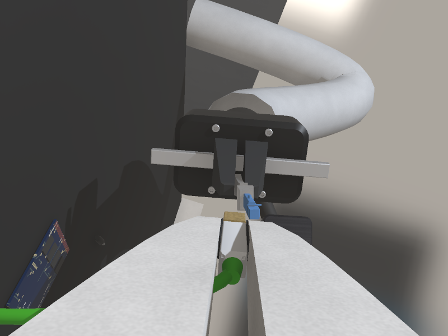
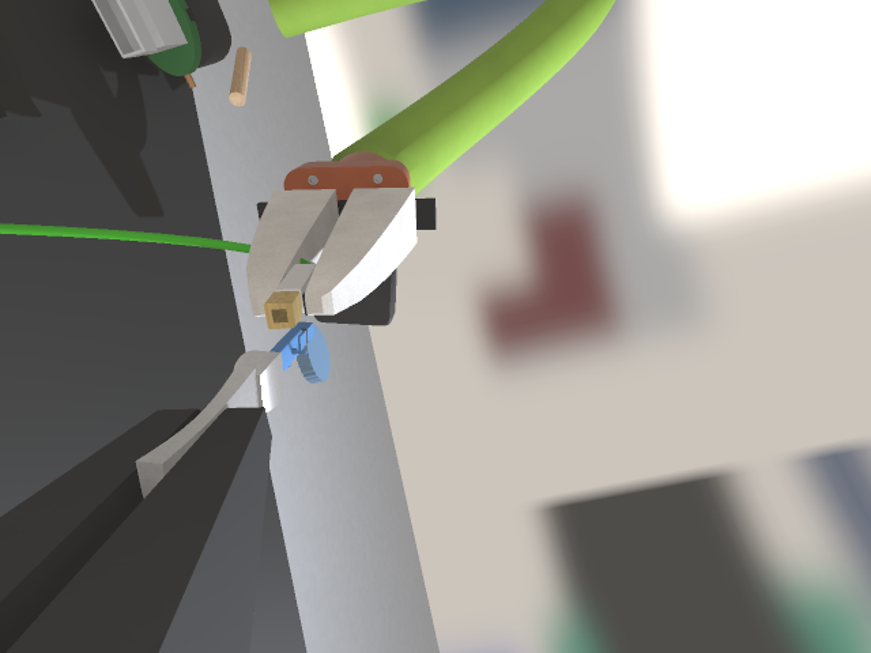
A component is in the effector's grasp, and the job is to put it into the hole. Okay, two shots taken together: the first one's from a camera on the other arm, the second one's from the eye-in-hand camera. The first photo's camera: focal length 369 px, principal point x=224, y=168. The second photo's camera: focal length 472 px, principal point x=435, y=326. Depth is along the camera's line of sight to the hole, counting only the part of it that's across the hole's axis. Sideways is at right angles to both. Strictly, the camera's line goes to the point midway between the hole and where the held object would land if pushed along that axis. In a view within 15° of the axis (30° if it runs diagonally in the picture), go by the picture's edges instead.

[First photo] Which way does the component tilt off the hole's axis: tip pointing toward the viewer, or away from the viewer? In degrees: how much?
4° toward

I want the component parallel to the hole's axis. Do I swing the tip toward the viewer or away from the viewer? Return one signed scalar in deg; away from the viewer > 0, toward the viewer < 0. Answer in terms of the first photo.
+4

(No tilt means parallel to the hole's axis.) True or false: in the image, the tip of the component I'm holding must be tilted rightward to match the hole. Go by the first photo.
False

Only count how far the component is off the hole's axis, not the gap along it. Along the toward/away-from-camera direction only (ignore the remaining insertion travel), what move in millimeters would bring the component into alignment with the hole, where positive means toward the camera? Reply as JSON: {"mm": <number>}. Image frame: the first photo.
{"mm": -2.2}

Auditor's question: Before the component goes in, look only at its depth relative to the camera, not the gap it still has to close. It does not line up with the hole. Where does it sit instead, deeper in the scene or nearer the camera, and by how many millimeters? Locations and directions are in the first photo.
Nearer the camera, 2.2 mm

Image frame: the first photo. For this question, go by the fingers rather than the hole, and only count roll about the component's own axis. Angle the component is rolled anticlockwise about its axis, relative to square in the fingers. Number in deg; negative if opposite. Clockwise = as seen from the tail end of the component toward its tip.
-4

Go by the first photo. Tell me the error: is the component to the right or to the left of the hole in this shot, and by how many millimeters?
To the right, 7.9 millimeters

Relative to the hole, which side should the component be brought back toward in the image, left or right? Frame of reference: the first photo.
Left
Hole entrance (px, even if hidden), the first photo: x=233, y=222
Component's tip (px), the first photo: x=254, y=214
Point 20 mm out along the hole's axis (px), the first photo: x=234, y=206
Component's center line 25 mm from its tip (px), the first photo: x=246, y=200
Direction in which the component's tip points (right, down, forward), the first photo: [0.06, 0.12, -0.99]
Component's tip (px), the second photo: x=306, y=328
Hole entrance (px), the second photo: x=279, y=316
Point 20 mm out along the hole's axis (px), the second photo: x=257, y=350
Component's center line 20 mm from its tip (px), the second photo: x=280, y=357
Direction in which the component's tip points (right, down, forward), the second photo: [0.07, -0.36, 0.93]
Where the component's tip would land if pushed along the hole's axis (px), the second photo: x=308, y=325
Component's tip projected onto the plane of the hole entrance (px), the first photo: x=254, y=215
